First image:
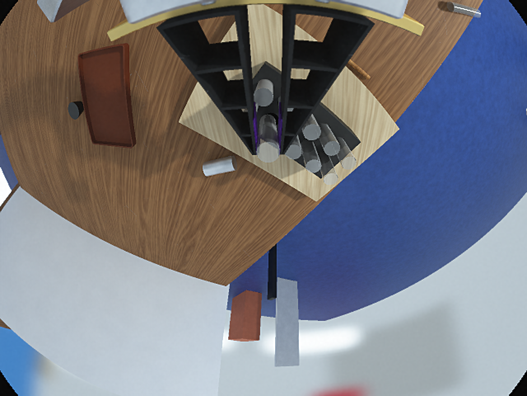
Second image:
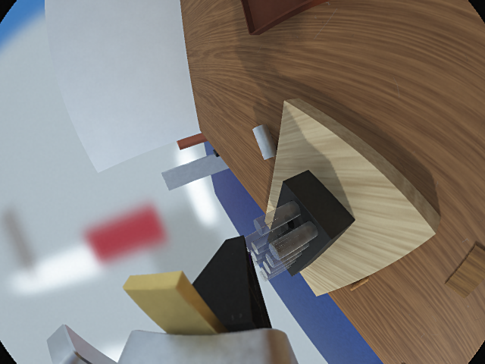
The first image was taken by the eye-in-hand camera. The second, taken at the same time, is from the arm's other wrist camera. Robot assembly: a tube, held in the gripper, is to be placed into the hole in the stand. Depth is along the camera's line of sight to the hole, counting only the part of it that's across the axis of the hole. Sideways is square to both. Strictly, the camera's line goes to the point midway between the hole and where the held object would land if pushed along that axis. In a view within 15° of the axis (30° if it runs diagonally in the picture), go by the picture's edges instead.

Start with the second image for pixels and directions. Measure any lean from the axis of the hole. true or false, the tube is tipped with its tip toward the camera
false
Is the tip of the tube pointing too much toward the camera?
No
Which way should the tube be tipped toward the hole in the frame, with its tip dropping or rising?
dropping
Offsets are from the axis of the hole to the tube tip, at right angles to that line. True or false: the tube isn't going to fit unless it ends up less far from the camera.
False
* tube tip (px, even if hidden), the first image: (267, 121)
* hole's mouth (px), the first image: (270, 120)
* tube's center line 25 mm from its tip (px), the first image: (267, 129)
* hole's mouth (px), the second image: (289, 221)
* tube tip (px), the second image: (284, 222)
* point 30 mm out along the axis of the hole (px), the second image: (263, 235)
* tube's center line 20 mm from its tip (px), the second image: (267, 233)
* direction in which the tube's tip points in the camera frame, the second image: [0.84, -0.39, 0.38]
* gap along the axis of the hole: 7 mm
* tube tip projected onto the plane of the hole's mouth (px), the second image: (289, 219)
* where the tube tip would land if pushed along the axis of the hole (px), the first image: (267, 118)
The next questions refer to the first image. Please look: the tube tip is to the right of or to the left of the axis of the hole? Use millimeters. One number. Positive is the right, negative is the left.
-3
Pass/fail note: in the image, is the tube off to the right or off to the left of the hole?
Off to the left
